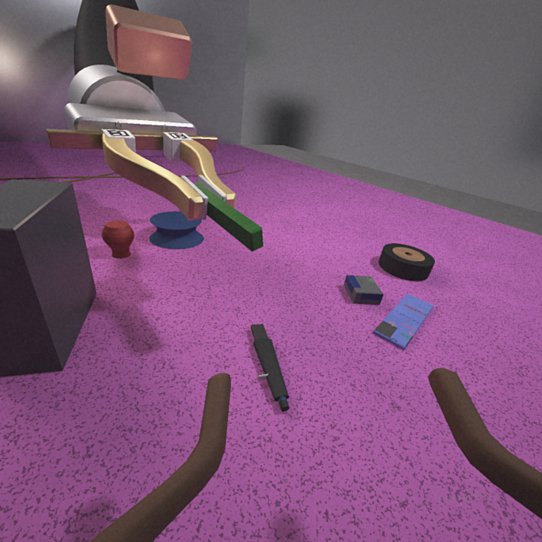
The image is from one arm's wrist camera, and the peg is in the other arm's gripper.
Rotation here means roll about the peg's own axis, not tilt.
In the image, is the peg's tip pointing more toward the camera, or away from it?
toward

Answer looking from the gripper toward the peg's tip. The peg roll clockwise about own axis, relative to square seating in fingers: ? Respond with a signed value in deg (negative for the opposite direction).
14

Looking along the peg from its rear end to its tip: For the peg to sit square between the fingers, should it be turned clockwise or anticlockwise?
anticlockwise
